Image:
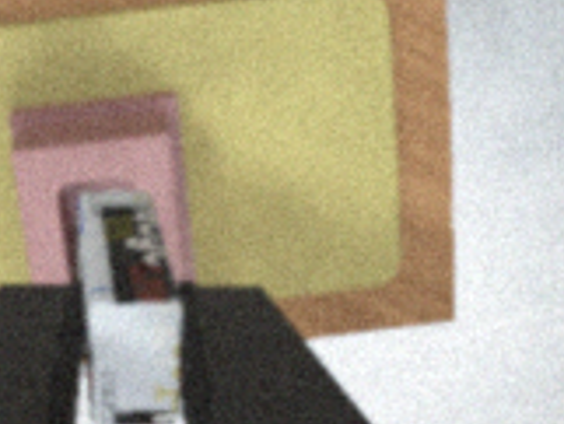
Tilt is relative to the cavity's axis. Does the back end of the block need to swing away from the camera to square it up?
No
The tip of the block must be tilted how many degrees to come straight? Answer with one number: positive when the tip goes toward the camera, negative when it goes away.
-1.6°
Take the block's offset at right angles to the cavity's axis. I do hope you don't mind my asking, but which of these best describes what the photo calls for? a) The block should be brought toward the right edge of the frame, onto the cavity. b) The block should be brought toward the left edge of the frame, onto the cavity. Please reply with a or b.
b
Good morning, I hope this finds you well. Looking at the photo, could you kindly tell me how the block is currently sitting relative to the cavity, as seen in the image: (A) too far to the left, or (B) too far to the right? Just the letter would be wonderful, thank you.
B
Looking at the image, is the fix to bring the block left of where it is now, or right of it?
The fix is to bring it left.
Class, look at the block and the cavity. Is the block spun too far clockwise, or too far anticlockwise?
clockwise
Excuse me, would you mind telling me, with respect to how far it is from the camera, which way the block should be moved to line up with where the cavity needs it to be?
Farther from the camera
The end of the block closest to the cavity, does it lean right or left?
It leans left.
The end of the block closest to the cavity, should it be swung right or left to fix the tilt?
It should be swung right.
